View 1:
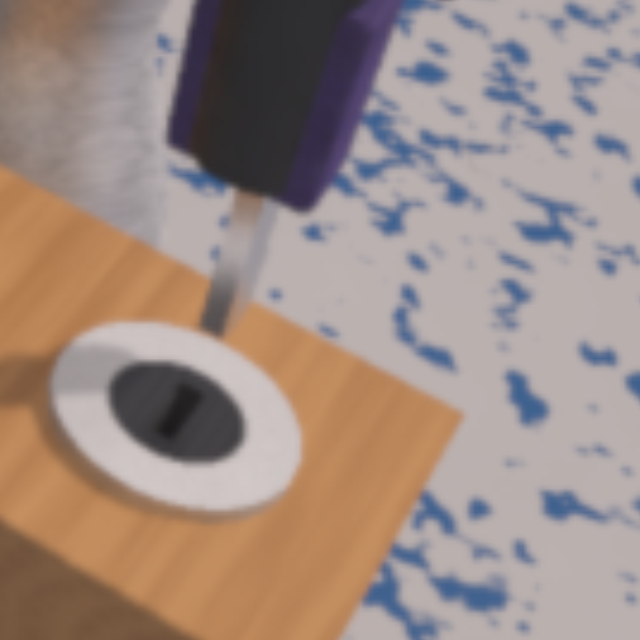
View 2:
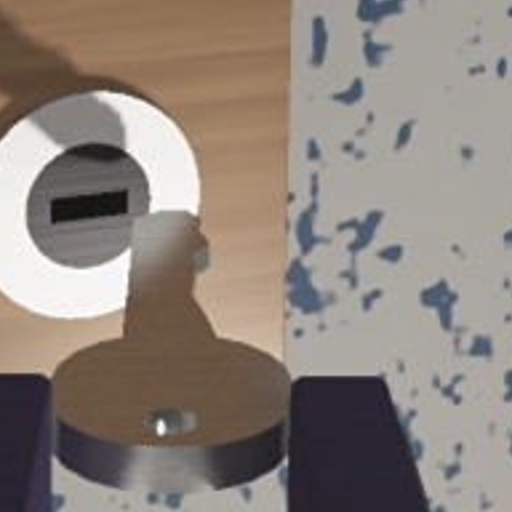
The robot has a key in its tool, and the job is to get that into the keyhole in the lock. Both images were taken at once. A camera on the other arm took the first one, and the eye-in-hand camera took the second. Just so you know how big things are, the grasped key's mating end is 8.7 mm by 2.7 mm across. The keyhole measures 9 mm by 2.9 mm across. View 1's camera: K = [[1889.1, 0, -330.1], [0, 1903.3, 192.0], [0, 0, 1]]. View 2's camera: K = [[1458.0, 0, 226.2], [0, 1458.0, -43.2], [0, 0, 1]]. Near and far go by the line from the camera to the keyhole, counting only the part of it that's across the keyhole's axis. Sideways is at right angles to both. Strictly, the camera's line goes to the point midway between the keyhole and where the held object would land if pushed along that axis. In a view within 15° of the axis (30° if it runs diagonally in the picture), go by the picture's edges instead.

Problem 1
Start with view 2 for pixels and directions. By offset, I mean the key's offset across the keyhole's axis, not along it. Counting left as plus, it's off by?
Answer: -7.1 mm
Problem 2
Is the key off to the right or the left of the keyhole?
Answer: It's off to the right.
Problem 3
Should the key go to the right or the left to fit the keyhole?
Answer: It should go to the left.
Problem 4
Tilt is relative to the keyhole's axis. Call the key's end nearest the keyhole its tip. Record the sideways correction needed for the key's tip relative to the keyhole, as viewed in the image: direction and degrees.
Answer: Left, 20.5°
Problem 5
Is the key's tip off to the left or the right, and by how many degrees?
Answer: The right, 20.5°
